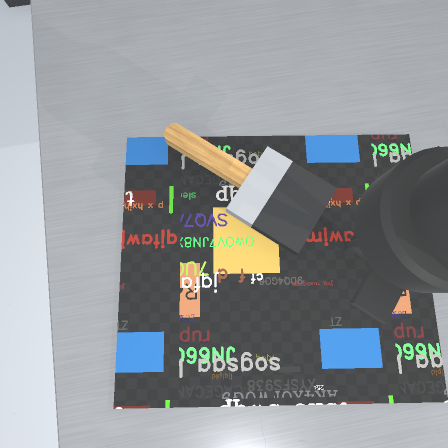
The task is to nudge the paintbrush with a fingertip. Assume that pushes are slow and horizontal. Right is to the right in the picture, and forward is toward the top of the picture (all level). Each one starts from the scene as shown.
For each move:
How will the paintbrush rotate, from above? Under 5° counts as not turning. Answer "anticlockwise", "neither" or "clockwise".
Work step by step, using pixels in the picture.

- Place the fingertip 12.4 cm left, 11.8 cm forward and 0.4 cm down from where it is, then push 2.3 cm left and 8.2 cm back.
Center of mass: (257, 185)
Path: (215, 121) to (188, 206)
Looking along the push, its line passes 5.3 cm right of the center of mass.
Pushing on the right turns it counterclockwise.
Answer: anticlockwise

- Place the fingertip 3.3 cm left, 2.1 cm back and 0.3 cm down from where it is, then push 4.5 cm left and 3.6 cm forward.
Center of mass: (257, 185)
Path: (322, 271) to (268, 229)
Looking along the push, its line passes 2.5 cm left of the center of mass.
Pushing on the left turns it clockwise.
Answer: clockwise

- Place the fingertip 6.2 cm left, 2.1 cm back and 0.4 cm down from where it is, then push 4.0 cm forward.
Center of mass: (257, 185)
Path: (287, 272) to (286, 225)
Looking along the push, its line passes 2.4 cm right of the center of mass.
Pushing on the right turns it counterclockwise.
Answer: anticlockwise

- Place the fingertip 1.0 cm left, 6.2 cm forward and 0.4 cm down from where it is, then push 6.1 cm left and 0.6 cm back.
Center of mass: (257, 185)
Path: (342, 178) to (274, 185)
Looking along the push, its line passes 0.1 cm left of the center of mass.
The fingertip meets that side 51° from head-on, so it slides along it, and the force ends up left of the center of mass.
That turns it clockwise.
Answer: clockwise

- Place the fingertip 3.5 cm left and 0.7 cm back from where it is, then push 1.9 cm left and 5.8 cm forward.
Center of mass: (257, 185)
Path: (321, 254) to (295, 188)
Looking along the push, its line passes 3.0 cm right of the center of mass.
Pushing on the right turns it counterclockwise.
Answer: anticlockwise
